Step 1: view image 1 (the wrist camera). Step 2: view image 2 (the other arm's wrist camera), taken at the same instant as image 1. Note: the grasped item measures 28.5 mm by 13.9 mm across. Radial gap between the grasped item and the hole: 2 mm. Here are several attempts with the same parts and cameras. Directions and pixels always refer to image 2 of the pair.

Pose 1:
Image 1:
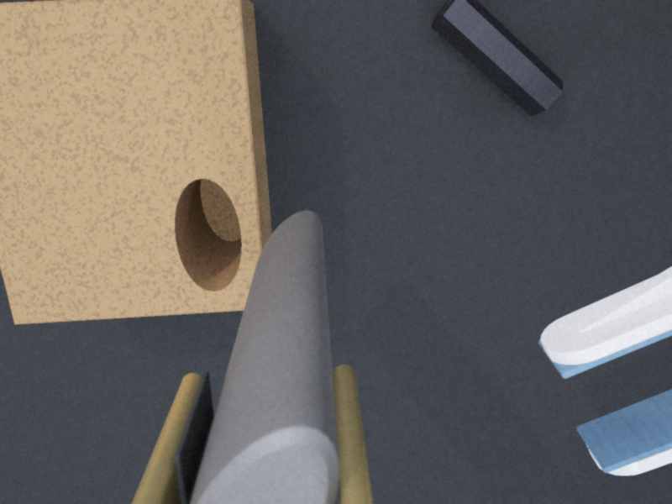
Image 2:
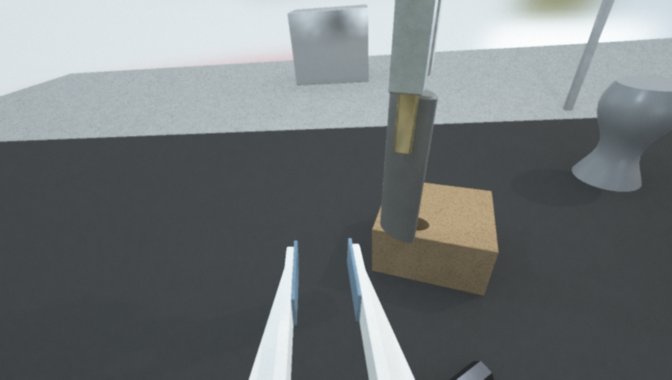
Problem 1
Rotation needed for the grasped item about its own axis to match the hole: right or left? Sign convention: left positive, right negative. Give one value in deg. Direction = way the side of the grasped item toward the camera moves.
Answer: -32
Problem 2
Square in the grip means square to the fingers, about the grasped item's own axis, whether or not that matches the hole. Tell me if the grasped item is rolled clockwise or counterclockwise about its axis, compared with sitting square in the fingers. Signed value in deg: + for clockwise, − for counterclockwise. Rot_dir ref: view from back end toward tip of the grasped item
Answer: 32
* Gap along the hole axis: 8.0 mm

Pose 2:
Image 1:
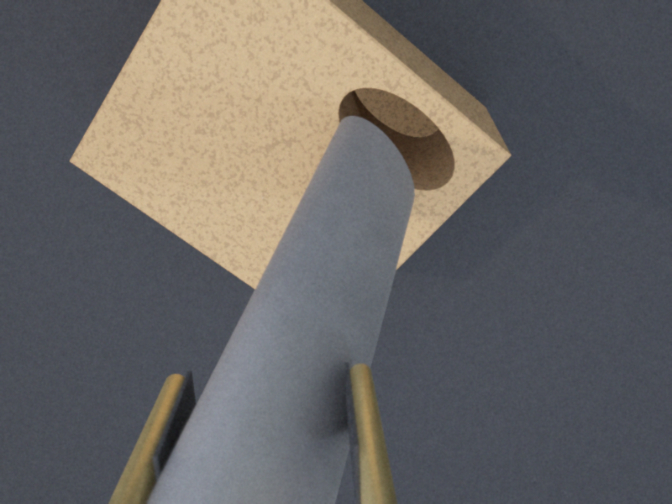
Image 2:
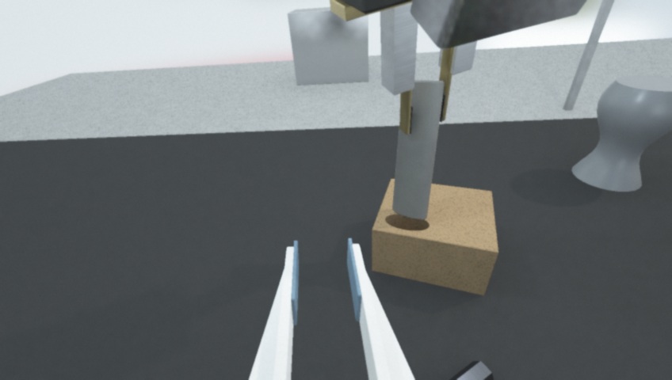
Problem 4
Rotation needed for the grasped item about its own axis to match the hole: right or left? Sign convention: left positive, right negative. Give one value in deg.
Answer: -22
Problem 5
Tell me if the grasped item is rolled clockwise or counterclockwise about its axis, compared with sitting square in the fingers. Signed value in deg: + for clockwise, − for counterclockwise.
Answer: -31
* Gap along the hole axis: 2.2 mm
